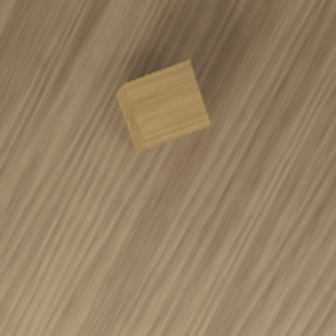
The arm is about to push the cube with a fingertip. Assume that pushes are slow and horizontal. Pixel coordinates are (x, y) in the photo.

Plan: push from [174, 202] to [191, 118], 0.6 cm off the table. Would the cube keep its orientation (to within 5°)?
No
